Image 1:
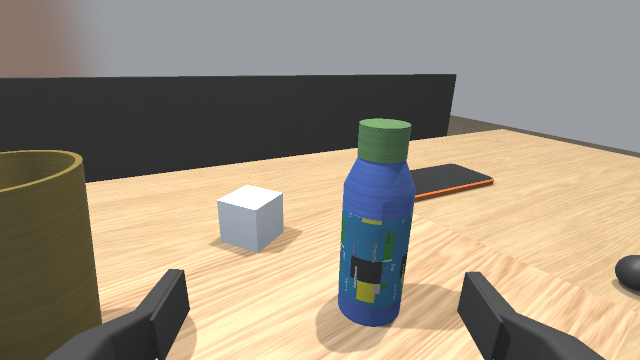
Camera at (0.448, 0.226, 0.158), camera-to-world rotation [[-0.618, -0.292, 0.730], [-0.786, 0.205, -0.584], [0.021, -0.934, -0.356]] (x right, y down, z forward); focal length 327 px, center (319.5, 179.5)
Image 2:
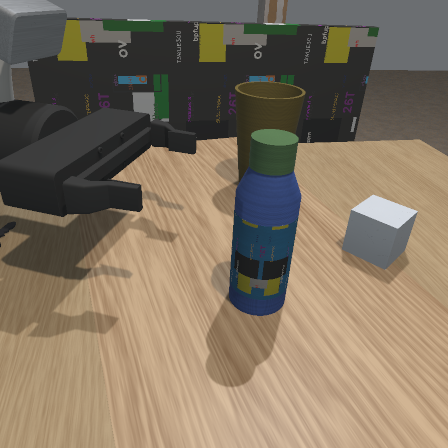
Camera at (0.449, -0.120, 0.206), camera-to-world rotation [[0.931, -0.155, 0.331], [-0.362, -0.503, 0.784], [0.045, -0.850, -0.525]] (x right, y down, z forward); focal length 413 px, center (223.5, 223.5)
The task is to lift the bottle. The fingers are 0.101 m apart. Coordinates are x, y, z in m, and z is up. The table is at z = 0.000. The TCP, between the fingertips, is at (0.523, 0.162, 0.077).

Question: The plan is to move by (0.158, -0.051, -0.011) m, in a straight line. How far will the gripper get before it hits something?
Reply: About 0.064 m

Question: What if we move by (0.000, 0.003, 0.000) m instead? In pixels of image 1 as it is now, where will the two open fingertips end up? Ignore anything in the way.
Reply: (179, 292) and (456, 294)

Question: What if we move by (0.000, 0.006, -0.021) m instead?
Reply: (176, 341) and (442, 342)
